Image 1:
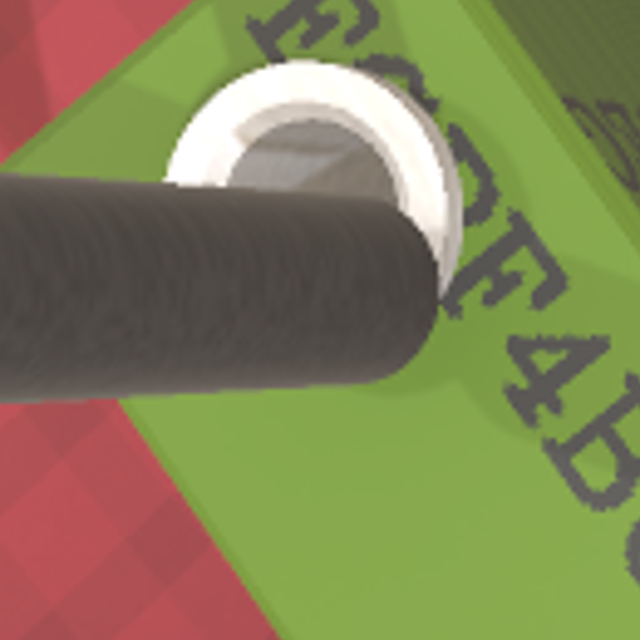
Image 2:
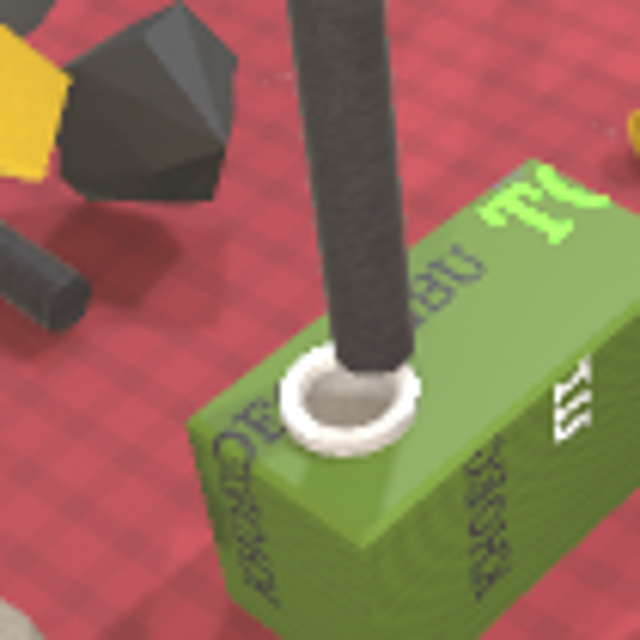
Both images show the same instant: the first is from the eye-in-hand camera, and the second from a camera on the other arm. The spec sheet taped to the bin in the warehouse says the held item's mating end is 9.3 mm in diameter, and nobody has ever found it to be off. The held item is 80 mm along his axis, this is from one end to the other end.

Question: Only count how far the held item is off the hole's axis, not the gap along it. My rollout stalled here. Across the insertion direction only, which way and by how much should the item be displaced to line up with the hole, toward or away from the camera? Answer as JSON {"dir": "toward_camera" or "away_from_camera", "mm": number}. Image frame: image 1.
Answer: {"dir": "away_from_camera", "mm": 3.9}

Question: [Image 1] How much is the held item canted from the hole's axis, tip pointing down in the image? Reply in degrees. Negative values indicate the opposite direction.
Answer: 0
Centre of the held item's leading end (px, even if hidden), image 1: (357, 289)
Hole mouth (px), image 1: (302, 215)
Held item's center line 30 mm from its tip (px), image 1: (45, 288)
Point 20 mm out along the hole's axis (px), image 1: (103, 206)
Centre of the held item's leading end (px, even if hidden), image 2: (374, 349)
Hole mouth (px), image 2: (348, 390)
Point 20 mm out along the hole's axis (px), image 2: (330, 258)
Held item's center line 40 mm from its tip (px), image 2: (341, 59)
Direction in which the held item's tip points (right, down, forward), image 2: [-0.01, 0.59, 0.81]
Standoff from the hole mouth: 1.8 mm
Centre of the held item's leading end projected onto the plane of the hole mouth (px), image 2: (375, 361)
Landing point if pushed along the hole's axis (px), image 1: (373, 289)

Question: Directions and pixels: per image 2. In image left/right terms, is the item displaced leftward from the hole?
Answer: No
